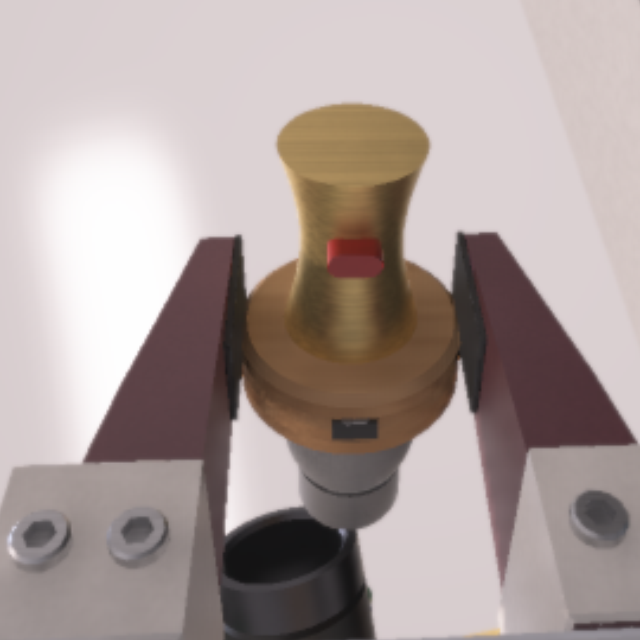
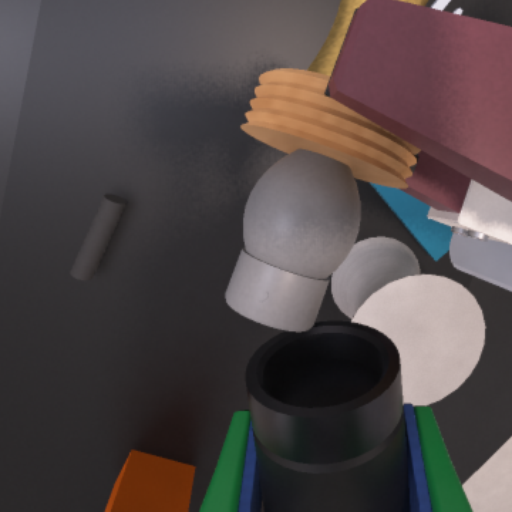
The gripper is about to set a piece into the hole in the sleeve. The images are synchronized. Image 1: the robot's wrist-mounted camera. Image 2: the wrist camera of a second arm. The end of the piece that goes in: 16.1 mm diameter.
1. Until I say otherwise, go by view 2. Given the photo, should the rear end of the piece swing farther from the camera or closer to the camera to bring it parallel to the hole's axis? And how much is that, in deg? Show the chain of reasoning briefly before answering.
If it were straight, the piece would be seen about 63° from end-on
It's seen about 75° from end-on
Its rear end leans 75 - 63 = 12° farther from the camera, so its tip points closer to the camera
Answer: 12° closer
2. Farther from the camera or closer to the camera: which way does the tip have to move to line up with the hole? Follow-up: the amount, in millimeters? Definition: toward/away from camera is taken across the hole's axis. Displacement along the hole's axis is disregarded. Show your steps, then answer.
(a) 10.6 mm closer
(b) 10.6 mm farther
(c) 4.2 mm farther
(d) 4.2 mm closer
View 2: tip at [268, 312], hole at [322, 360]
View 1: tip at [348, 488], hole at [283, 545]
Let g be the gap along the axis, d the offset away from view 2's camera, and s the offset to the right in view 2
s ≈ -7.7 mm
In view 2 it looks 8.7 mm out along the axis: 0.84 g + 0.55 d + 0.04 s = 8.7
In view 1 it looks 12.0 mm across the axis (right is positive): 0.98 d - 0.21 s = 12.0
Solving: g = 3.8 mm, d = 10.6 mm
Answer: a
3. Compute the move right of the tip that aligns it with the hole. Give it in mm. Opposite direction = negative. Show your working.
Tip at [268, 312], hole at [322, 360]
Gap along the axis ≈ 3.8 mm
Pushed straight in, it lands at [271, 332]
Its miss has a component of 47.7 px left
Scale that way ≈ 6.21 px/mm
Offset = 47.7 / 6.21 = 7.7 mm
Answer: 7.7
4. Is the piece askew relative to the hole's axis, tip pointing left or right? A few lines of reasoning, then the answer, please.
Tip at [268, 312]
30 mm back along its center line: [327, 149]
If it were straight, that would be at [246, 138]
The difference has a component of 80.4 px right
At about 5.95 px/mm, that's 80.4 / 5.95 = 13.5 mm
Its rear end leans asin(13.5 / 30) = 27° that way, so its tip points left
Answer: Left
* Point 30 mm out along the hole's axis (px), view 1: [247, 360]
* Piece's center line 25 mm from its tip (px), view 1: [350, 381]
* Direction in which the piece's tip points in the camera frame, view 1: [-0.03, 0.83, 0.56]
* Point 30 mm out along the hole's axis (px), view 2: [302, 165]
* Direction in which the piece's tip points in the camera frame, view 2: [-0.34, 0.94, -0.08]
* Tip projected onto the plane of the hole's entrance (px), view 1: [352, 510]
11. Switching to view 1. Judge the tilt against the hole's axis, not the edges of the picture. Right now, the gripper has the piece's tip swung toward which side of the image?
Left
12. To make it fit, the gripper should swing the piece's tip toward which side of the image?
Right
